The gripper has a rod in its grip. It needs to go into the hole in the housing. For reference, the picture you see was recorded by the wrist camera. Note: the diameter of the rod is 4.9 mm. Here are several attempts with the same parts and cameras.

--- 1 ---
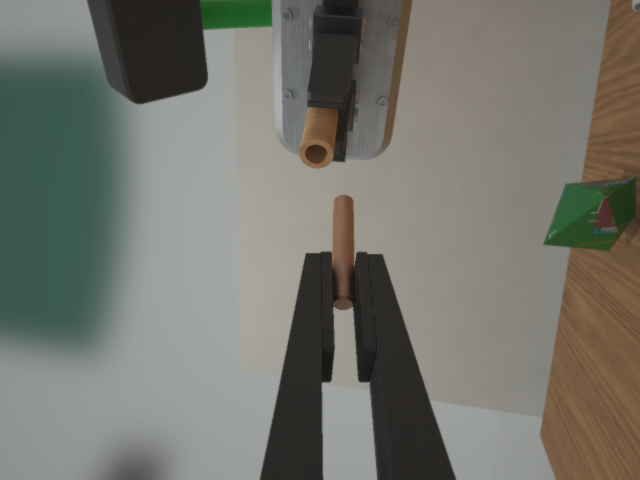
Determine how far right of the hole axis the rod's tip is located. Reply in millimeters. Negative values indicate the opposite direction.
9

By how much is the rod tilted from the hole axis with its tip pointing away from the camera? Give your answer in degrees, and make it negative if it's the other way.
-2

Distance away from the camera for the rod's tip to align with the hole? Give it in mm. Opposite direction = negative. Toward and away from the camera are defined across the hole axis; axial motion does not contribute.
7

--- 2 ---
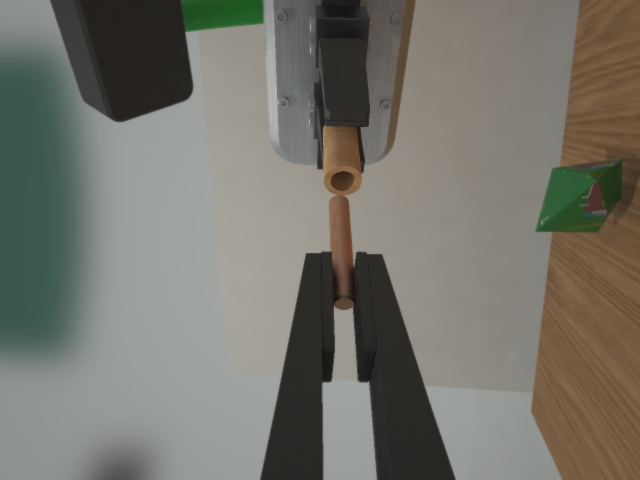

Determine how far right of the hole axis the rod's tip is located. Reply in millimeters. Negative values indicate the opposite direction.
-1

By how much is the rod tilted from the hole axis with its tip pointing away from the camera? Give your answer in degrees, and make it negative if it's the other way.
0

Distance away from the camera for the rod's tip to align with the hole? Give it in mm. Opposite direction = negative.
4

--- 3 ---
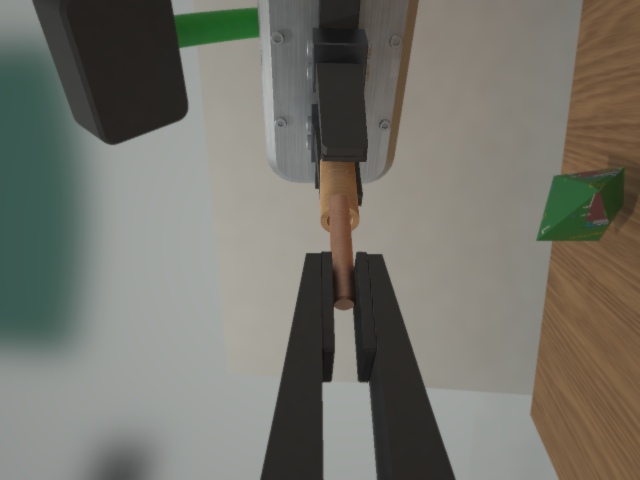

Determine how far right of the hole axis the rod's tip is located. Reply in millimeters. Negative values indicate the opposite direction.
0

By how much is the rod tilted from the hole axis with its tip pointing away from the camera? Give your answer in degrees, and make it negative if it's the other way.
0

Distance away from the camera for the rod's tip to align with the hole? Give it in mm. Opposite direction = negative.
9
